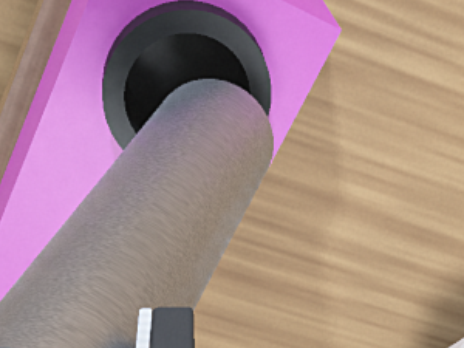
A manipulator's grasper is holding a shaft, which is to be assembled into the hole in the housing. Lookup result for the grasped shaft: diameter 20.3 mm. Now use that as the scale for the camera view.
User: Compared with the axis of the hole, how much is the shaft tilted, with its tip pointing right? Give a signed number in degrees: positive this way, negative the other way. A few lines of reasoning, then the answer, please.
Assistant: Tip at (213, 140)
50 mm back along its center line: (117, 286)
If it were straight, that would be at (241, 281)
The difference has a component of 124.1 px left
At about 7.84 px/mm, that's 124.1 / 7.84 = 15.8 mm
Its back end leans asin(15.8 / 50) = 18° that way, so its tip points right
Answer: 18

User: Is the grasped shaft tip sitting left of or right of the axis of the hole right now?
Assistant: right

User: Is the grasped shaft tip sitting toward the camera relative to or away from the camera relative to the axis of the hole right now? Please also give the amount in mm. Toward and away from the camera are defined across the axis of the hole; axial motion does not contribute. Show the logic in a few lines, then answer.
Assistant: Tip at (213, 140), hole at (187, 97)
Gap along the axis ≈ 5.5 mm
Pushed straight in, it lands at (210, 128)
Its miss has a component of 34.7 px away from the camera
Scale that way ≈ 5.87 px/mm
Offset = 34.7 / 5.87 = 5.9 mm
Answer: away, 5.9 mm

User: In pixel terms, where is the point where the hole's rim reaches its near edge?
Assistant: (175, 34)

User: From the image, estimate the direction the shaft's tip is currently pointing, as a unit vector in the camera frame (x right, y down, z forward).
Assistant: [0.25, -0.58, 0.77]

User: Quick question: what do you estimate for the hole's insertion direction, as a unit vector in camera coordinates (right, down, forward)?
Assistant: [-0.06, -0.57, 0.82]

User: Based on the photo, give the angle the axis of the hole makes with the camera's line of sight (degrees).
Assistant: 18°

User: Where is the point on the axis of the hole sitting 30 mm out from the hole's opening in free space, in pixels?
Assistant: (198, 166)
